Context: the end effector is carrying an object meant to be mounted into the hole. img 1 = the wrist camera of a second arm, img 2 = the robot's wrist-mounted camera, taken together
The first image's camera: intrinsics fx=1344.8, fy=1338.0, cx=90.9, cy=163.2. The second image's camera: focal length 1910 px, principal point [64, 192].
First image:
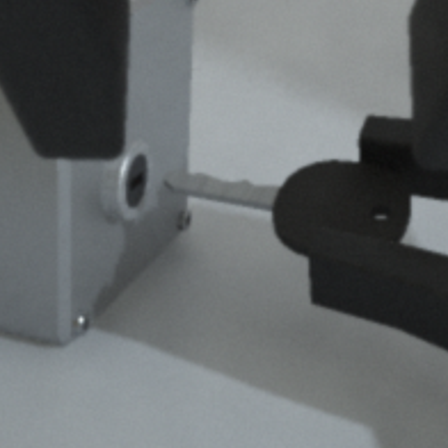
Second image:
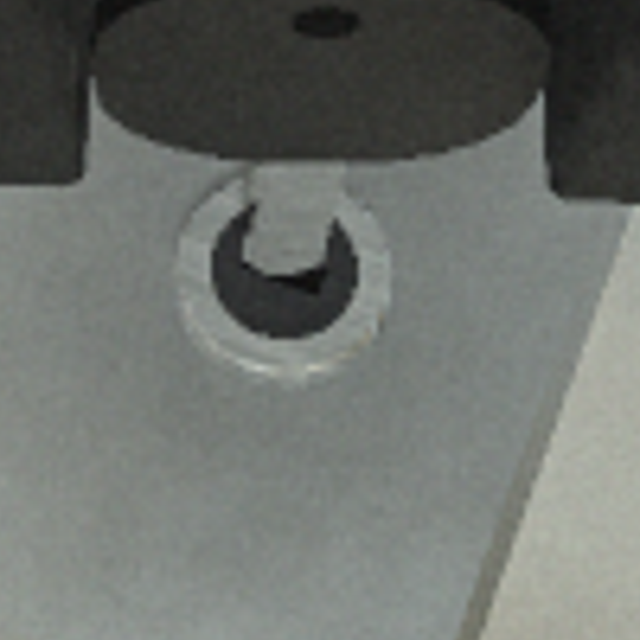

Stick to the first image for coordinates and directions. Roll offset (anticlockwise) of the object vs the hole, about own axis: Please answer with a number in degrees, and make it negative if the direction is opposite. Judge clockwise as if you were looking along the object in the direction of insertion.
+21
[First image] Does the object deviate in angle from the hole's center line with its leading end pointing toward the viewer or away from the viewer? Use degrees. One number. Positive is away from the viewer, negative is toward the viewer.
0
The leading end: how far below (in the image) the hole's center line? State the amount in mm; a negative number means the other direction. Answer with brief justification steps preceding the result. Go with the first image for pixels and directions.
Leading end at [165, 178], hole at [136, 181]
Gap along the axis ≈ 6.6 mm
Pushed straight in, it lands at [137, 173]
Its miss has a component of 7.8 px toward the top of the picture
Scale that way ≈ 4.59 px/mm
Offset = 7.8 / 4.59 = 1.7 mm
Answer: -1.7
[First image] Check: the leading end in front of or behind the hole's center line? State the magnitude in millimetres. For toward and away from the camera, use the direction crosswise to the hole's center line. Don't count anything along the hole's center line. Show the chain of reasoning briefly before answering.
The first image: leading end at [165, 178], hole at [136, 181]
The second image: leading end at [279, 262], hole at [284, 268]
Let g be the gap along the axis, d the offset away from the first image's camera, and s the offset downward in the first image
s ≈ -1.7 mm
In the first image it looks 5.9 mm out along the axis: 0.93 g + 0.36 d = 5.9
In the second image it looks -0.5 mm across the axis (right is positive): -0.81 d + 0.58 s = -0.5
Solving: g = 6.6 mm, d = -0.6 mm
Answer: 0.6 mm in front
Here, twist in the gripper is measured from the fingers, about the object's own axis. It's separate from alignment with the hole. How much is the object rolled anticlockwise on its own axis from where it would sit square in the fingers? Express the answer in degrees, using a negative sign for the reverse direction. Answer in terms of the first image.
0
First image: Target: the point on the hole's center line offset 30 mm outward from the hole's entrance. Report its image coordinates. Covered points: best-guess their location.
[268, 205]
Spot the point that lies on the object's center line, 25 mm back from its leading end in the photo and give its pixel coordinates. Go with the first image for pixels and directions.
[276, 198]
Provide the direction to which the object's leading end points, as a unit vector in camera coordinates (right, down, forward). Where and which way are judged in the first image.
[-0.90, -0.16, 0.39]
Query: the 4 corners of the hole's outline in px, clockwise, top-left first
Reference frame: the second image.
[251, 240], [328, 270], [317, 297], [240, 267]
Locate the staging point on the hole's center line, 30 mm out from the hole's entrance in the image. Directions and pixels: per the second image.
[310, 130]
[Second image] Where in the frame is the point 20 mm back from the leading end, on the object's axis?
[295, 171]
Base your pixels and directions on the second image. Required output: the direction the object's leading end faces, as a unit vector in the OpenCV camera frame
[0.05, 0.35, 0.93]
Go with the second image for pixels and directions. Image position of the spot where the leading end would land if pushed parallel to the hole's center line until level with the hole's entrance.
[274, 287]
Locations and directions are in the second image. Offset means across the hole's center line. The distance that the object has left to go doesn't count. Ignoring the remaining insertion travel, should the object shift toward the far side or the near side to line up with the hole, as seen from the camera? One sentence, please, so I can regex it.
It should shift toward the far side.
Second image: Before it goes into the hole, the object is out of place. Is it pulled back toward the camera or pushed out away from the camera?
Pulled back
